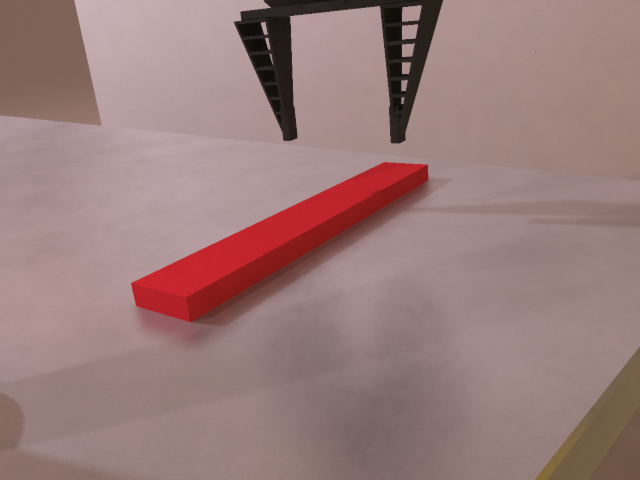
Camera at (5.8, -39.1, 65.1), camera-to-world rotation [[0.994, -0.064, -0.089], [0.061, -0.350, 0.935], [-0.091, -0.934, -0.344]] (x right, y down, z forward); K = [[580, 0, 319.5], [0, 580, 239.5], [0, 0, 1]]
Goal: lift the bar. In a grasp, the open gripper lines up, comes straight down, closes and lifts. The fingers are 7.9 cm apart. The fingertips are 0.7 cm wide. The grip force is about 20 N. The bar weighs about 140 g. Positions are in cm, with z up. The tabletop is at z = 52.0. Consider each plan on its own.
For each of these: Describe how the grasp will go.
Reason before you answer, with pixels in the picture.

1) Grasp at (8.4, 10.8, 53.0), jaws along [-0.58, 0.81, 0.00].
Open fingertips: (370, 160) and (428, 173)
Their height above the table: 1.0 cm
Way in: clear.
The fingers overlap it by 0.4 cm from their tips.
They meet a corner or a slope.
That's too steep for friction to hold.
Answer: It slips out as the fingers close.

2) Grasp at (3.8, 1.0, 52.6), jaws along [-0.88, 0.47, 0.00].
Open fingertips: (297, 204) and (392, 213)
Their height above the table: 0.6 cm
Way in: clear.
The fingers overlap it by 0.8 cm from their tips.
Width at the pads: 4.1 cm
Once gripped, the pads press on it about 5° from head-on.
Weight: about 140 g
Center of mass: (314, 219), 3.0 cm horizontally from the middle of where it's gripped
The pads can hold that.
Answer: It's held firmly, and lifts cleanly.

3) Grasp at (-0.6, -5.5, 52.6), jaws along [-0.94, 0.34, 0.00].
Open fingertips: (215, 240) and (326, 248)
Their height above the table: 0.6 cm
Way in: clear.
The fingers overlap it by 0.7 cm from their tips.
Width at the pads: 4.3 cm
Once gripped, the pads press on it about 10° from head-on.
Weight: about 140 g
Center of mass: (314, 219), 4.9 cm horizontally from the middle of where it's gripped
The pads can hold that.
Answer: It's held firmly, and lifts cleanly.

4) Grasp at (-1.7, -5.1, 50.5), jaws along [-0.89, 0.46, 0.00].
Open fingertips: (211, 265) and (309, 281)
Their height above the table: -1.5 cm
Way in: a finger hits the table at (211, 242).
Answer: A finger hits the table on the way in.

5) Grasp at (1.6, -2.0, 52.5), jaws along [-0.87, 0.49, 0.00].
Open fingertips: (262, 219) and (359, 231)
Their height above the table: 0.5 cm
Way in: clear.
The fingers overlap it by 0.8 cm from their tips.
Width at the pads: 4.1 cm
Once gripped, the pads press on it head-on.
Weight: about 140 g
Center of mass: (314, 219), 0.8 cm horizontally from the middle of where it's gripped
The pads can hold that.
Answer: It's held firmly, and lifts cleanly.

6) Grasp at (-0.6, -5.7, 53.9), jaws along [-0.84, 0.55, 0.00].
Open fingertips: (222, 219) and (318, 235)
Their height above the table: 1.9 cm
Way in: clear.
Between the pads: nothing. They close 0.5 cm short of it.
Answer: The fingers miss it, and close on air.
